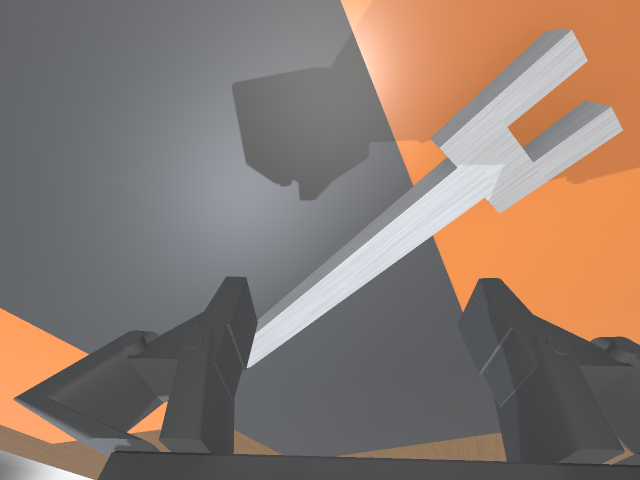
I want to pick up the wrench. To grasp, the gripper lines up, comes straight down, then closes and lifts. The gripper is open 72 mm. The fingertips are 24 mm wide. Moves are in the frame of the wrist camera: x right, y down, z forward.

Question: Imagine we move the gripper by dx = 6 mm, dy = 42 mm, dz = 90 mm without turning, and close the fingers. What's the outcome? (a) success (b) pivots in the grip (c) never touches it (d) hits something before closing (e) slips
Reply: d
